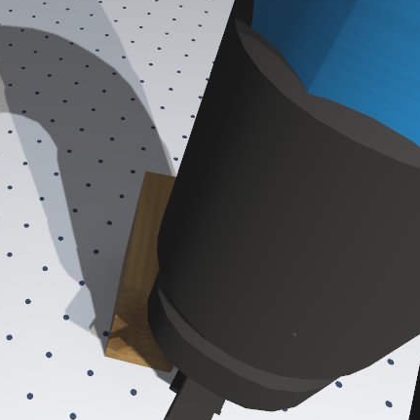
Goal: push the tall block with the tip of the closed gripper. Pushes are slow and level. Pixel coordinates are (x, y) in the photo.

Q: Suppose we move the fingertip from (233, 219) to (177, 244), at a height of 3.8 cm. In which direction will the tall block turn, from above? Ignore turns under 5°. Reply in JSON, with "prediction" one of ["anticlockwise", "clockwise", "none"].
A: {"prediction": "anticlockwise"}
